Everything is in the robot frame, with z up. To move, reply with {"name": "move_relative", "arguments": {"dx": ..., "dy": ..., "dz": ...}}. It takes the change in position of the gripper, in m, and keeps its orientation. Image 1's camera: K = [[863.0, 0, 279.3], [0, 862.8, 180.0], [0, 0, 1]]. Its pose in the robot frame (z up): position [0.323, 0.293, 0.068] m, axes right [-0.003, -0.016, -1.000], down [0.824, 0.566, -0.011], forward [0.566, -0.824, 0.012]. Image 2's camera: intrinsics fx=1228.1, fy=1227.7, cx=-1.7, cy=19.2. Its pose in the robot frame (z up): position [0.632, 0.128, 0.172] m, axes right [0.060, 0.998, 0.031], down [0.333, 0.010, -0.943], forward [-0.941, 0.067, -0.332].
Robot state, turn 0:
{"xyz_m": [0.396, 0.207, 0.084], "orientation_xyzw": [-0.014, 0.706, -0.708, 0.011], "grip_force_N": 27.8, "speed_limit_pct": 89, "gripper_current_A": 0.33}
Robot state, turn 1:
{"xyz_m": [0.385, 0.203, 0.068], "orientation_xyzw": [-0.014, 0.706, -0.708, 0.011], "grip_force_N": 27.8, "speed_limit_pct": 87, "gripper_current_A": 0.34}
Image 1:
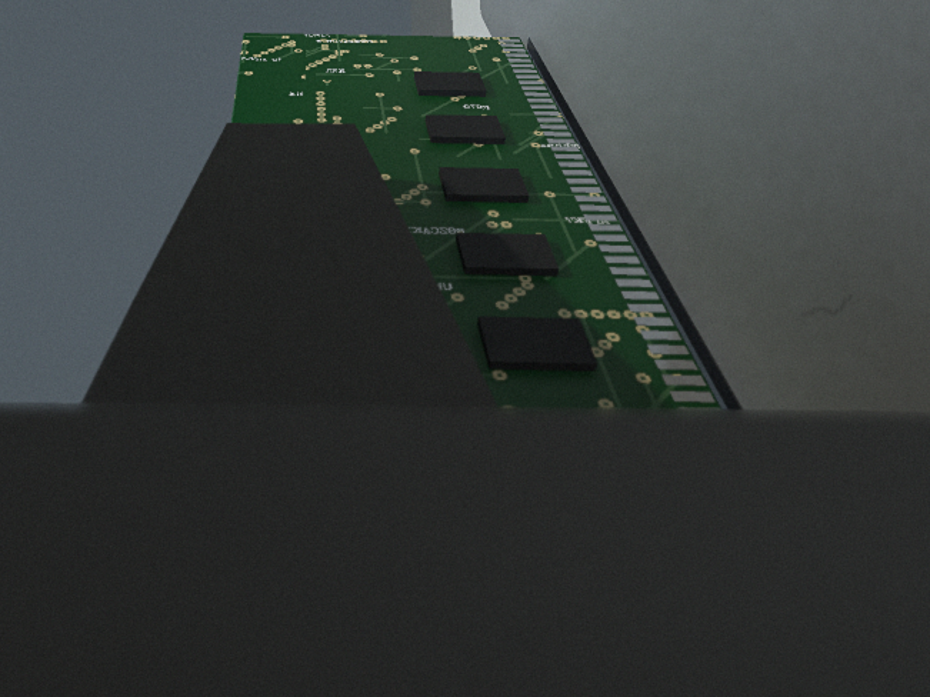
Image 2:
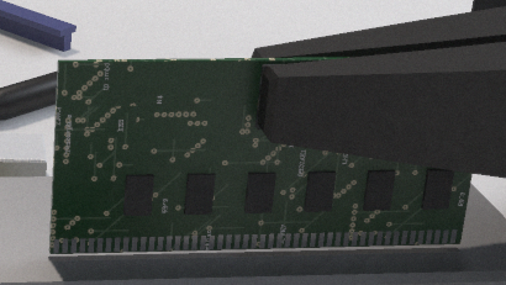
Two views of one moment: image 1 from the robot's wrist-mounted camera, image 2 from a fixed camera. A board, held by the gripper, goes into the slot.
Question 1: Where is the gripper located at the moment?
[0.385, 0.203, 0.068]
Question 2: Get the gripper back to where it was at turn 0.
{"name": "move_relative", "arguments": {"dx": 0.011, "dy": 0.004, "dz": 0.016}}
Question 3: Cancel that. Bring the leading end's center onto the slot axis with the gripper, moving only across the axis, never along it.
{"name": "move_relative", "arguments": {"dx": 0.000, "dy": 0.000, "dz": 0.000}}
